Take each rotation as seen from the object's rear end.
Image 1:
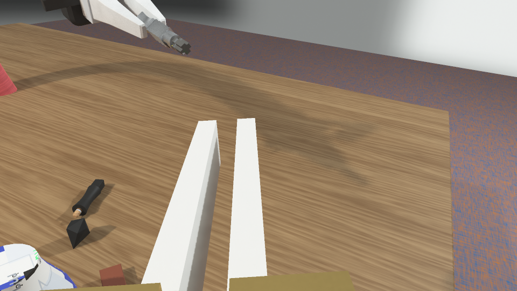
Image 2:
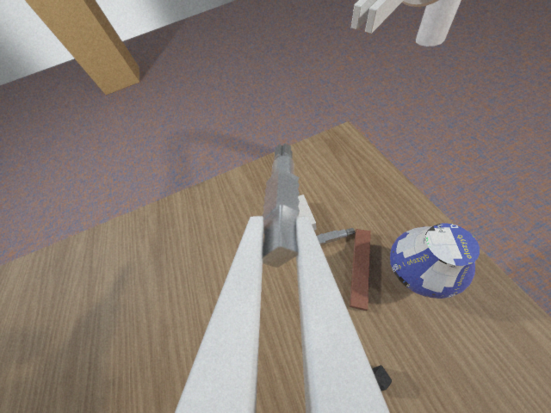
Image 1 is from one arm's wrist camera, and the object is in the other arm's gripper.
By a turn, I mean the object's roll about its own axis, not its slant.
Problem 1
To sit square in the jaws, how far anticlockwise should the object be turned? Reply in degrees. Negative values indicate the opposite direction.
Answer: 31
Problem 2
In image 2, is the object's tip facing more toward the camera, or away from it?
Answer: away
